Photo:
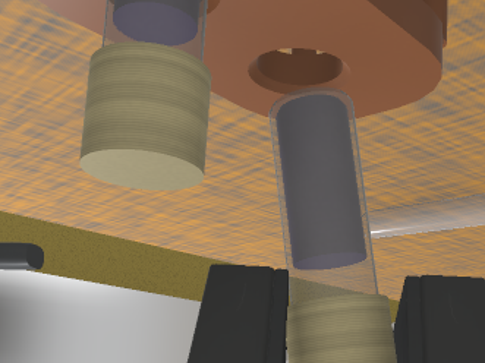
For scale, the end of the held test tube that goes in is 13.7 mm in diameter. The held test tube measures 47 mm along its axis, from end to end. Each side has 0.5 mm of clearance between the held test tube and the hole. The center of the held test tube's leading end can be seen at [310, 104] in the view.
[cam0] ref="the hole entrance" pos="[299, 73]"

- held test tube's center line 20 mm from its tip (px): [324, 223]
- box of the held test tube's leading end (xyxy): [272, 86, 347, 119]
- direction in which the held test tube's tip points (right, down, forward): [-0.11, -0.98, 0.15]
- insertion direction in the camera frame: [0.06, -0.99, 0.15]
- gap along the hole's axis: 7.3 mm
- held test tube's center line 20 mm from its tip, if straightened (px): [303, 223]
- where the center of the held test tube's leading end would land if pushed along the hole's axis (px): [312, 61]
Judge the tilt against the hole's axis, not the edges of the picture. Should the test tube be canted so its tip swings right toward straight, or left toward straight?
Right
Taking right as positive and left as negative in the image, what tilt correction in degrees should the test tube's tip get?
10°
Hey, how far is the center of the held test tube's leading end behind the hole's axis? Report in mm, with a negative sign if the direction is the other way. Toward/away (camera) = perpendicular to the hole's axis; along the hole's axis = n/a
-4.4
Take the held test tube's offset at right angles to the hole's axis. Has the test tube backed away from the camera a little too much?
No
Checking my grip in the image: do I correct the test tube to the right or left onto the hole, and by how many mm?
Left, 2.1 mm
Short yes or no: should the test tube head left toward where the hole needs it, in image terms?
Yes
